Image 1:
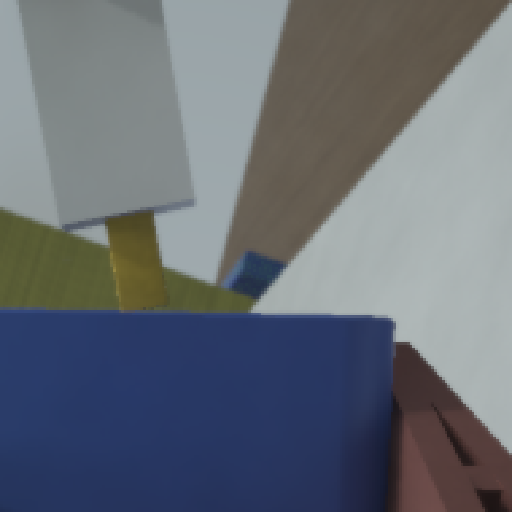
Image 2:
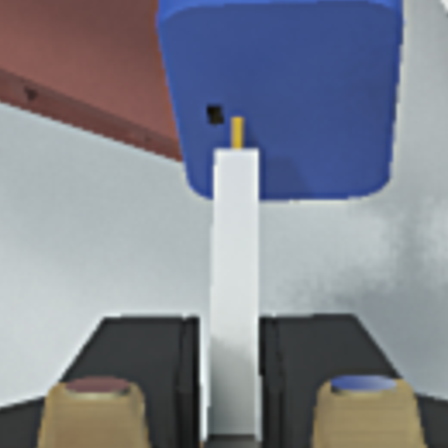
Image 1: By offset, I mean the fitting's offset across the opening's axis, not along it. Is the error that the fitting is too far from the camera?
Yes

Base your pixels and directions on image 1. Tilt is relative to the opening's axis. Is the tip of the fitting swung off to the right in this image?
Yes.

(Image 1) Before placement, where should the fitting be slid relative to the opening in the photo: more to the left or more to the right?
It should be slid more to the left.

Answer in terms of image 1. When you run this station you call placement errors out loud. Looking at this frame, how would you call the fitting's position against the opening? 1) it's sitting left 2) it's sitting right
2
